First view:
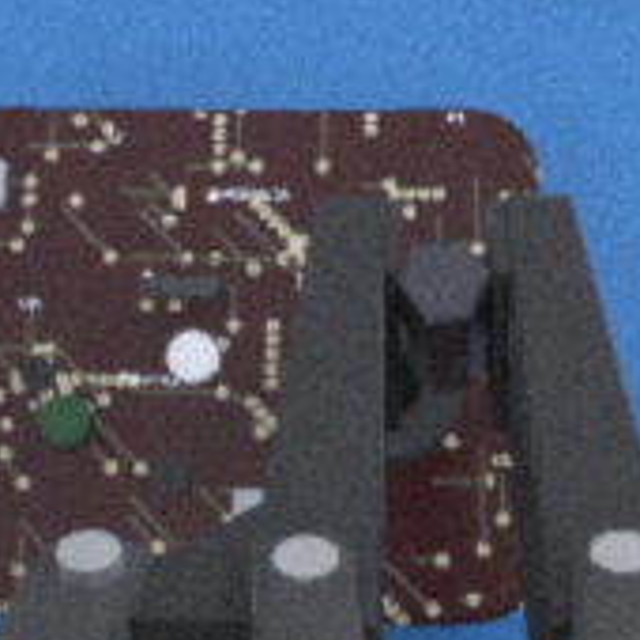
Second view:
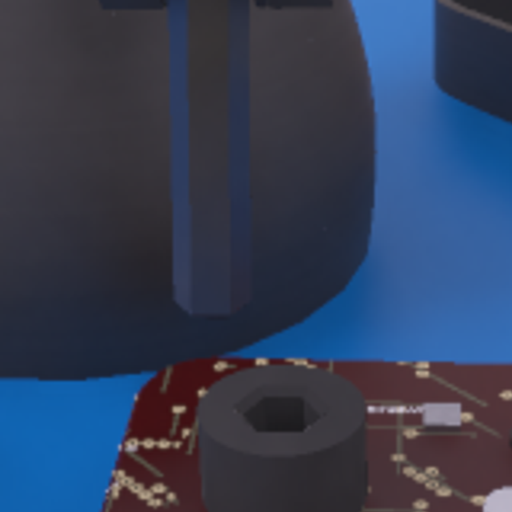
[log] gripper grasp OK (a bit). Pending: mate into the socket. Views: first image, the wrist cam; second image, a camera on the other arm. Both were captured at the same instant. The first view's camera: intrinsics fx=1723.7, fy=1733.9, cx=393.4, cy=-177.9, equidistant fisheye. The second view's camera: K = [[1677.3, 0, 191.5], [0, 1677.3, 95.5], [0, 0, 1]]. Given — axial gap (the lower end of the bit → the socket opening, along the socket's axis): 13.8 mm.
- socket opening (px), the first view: [388, 382]
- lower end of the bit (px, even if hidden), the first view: [448, 361]
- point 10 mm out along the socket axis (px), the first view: [387, 369]
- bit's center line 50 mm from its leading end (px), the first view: [444, 296]
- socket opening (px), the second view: [281, 408]
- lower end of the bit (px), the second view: [212, 304]
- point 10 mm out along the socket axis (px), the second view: [278, 334]
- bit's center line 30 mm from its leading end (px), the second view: [209, 57]
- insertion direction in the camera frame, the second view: [0.05, 0.93, 0.37]
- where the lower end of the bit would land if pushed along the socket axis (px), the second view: [218, 407]
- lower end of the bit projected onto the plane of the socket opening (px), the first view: [445, 380]
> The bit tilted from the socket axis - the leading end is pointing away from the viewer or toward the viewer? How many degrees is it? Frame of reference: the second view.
toward, 3 degrees
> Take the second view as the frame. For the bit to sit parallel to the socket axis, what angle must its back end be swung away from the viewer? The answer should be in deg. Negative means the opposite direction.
-3
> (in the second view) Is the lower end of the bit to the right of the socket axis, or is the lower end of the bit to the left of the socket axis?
left
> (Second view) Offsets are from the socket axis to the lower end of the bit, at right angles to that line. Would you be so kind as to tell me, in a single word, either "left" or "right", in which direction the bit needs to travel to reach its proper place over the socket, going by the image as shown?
right
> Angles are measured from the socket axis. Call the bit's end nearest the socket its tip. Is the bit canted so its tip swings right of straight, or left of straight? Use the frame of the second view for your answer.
Left
